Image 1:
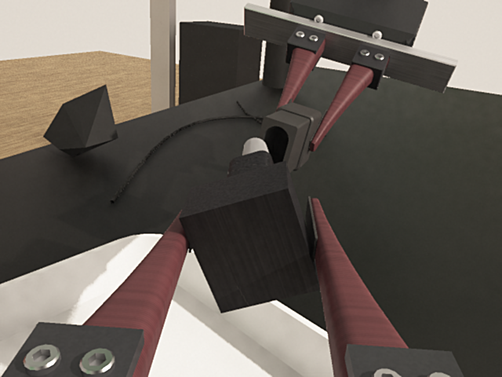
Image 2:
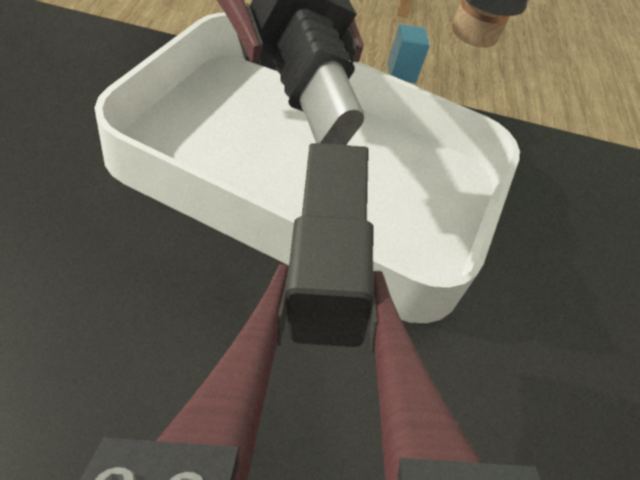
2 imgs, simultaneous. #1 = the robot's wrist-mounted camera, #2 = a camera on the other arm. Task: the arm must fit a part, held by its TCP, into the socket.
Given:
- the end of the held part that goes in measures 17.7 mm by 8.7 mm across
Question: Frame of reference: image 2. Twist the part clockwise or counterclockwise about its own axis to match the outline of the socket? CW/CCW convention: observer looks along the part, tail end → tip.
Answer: Clockwise

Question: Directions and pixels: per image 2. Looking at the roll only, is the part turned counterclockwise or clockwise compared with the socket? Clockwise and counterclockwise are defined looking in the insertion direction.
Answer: Counterclockwise

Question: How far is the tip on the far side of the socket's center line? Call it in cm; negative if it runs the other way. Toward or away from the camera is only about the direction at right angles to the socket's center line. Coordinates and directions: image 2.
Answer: 0.05

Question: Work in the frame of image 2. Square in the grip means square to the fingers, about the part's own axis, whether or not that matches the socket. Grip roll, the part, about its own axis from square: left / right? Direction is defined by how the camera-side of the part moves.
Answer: Right

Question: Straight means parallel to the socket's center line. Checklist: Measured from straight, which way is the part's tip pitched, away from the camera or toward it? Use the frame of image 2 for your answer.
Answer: The tip is pitched 3° toward the camera.

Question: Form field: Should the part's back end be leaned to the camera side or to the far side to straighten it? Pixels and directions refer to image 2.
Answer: The back end should be leaned 3° to the camera side.

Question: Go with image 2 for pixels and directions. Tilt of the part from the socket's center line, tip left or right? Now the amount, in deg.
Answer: Right, 19 deg
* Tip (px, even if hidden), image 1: (259, 159)
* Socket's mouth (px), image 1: (273, 149)
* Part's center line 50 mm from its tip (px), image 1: (254, 226)
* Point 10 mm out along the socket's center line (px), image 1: (265, 154)
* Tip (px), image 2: (341, 133)
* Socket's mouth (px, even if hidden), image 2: (337, 176)
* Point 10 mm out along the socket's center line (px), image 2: (338, 147)
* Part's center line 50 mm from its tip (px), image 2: (298, 32)
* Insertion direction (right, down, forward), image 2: [-0.06, 0.82, -0.57]
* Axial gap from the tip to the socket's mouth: 1.61 cm
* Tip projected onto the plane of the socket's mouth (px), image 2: (338, 177)
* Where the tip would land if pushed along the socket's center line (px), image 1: (271, 150)

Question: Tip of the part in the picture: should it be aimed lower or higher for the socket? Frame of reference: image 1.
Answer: lower

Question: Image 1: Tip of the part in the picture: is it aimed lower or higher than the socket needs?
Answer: higher
